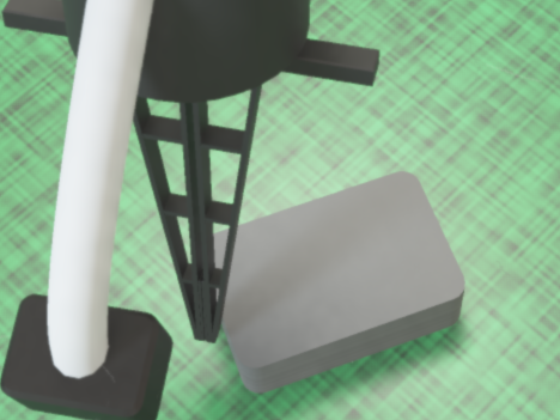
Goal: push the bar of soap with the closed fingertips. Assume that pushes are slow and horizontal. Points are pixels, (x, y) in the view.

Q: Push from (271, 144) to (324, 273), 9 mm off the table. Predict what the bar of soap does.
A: It slides along with almost no turn.
